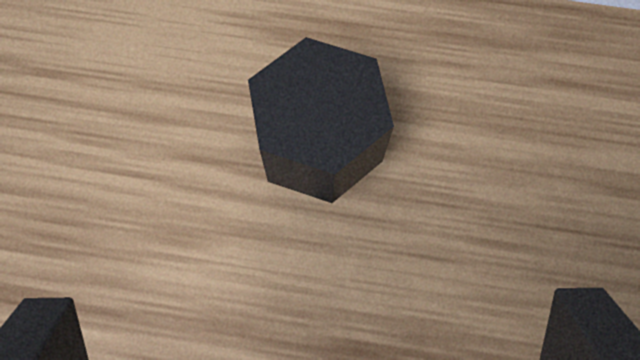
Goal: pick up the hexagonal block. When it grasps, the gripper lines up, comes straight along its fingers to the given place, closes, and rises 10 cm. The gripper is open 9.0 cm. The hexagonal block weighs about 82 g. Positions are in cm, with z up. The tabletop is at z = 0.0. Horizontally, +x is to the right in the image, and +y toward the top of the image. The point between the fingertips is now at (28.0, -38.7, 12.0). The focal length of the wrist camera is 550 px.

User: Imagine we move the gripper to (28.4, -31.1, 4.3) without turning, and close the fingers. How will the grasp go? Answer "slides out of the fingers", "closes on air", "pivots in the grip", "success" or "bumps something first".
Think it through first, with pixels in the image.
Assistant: Open fingertips: (207, 138) and (448, 135)
Their height above the table: 4.3 cm
Way in: clear.
The fingers overlap it by 0.4 cm from their tips.
They meet a corner or a slope.
That's too steep for friction to hold.
Answer: slides out of the fingers
